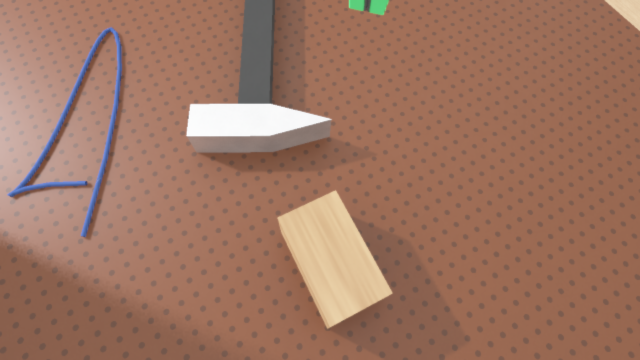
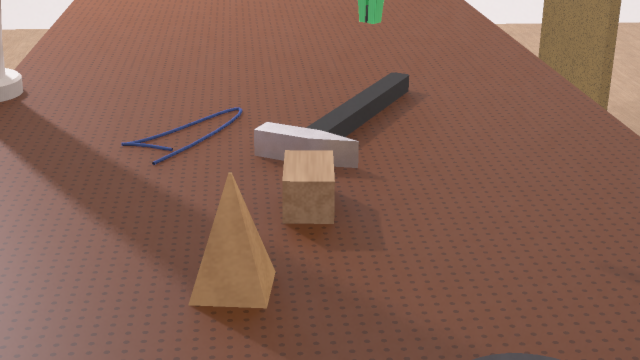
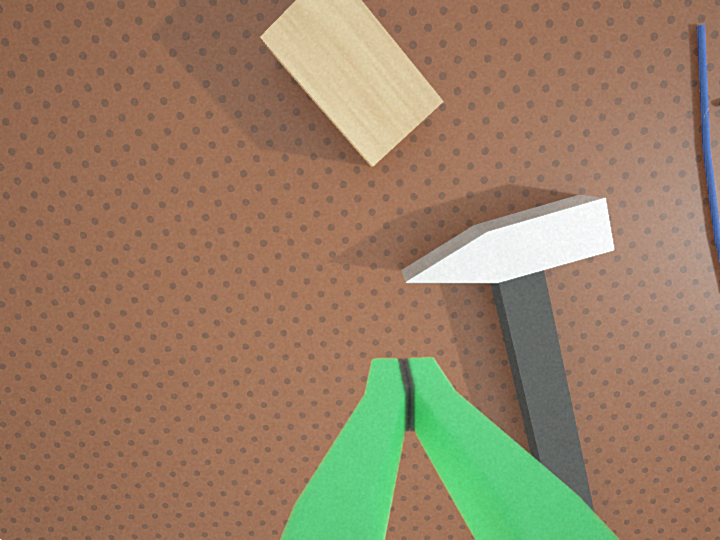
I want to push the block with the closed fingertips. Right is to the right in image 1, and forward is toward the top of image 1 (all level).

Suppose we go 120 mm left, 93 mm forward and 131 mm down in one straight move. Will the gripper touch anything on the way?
No.
